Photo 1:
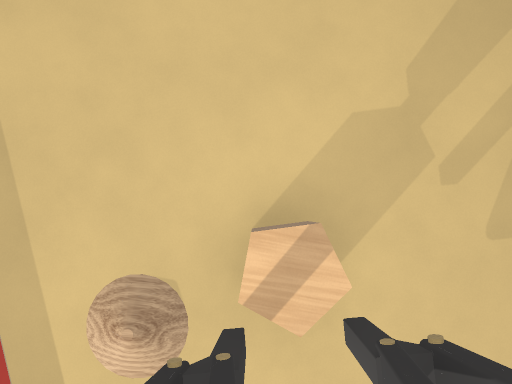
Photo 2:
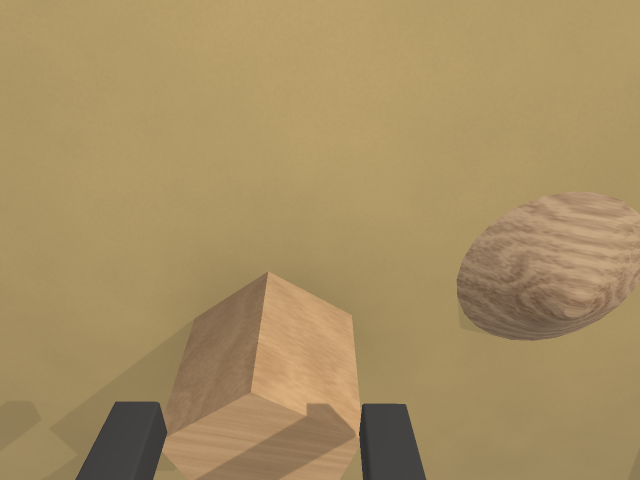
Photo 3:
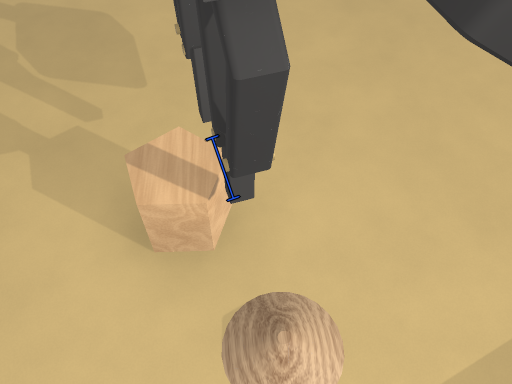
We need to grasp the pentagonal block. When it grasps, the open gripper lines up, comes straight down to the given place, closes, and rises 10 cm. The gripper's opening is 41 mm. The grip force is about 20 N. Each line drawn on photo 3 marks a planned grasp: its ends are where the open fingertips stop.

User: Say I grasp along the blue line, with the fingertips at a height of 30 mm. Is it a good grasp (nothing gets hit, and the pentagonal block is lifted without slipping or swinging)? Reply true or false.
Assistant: false

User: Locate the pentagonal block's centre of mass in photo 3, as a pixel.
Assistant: (181, 193)
